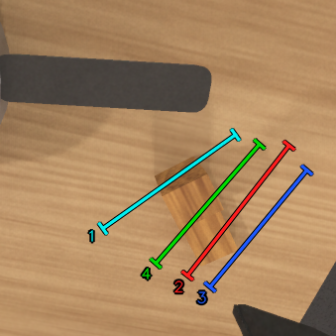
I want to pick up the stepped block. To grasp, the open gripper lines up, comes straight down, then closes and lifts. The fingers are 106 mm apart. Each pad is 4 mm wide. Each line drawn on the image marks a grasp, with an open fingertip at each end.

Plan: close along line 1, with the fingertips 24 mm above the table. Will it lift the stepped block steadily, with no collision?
Yes
